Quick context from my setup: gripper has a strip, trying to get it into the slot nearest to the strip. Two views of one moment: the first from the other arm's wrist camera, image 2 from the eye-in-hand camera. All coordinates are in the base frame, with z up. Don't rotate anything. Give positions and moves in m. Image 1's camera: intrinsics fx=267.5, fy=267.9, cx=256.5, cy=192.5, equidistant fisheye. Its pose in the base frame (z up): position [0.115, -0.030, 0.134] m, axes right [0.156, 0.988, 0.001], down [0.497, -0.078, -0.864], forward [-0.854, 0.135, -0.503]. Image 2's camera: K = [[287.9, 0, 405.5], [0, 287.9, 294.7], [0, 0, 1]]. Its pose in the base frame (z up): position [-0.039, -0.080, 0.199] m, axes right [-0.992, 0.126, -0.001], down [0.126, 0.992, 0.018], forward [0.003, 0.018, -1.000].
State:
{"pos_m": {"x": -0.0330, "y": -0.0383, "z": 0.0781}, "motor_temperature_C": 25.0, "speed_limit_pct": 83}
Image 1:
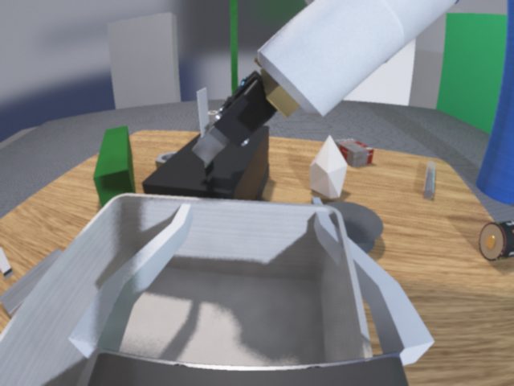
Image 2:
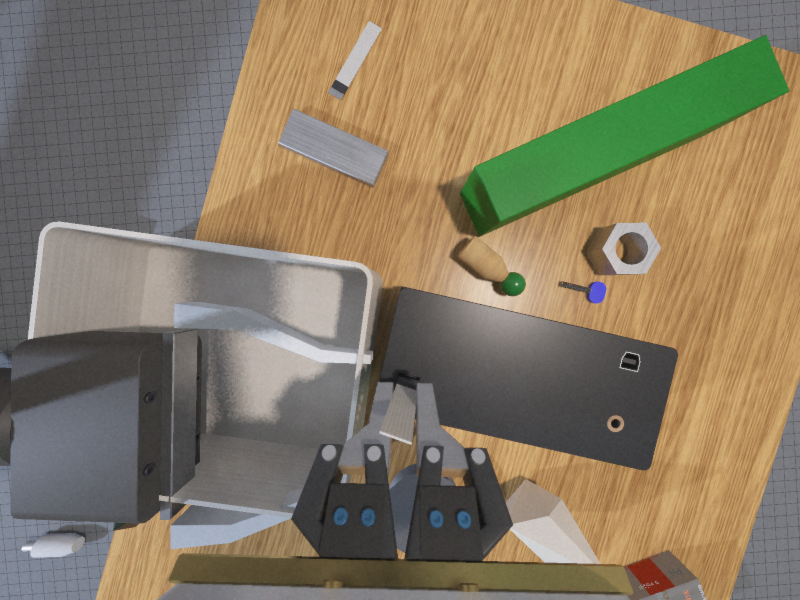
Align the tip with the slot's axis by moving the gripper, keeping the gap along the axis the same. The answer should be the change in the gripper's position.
{"x": -0.0005, "y": -0.0018, "z": 0.0000}
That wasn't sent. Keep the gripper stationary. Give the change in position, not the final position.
{"x": 0.0000, "y": 0.0000, "z": 0.0000}
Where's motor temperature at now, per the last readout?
25.0 C
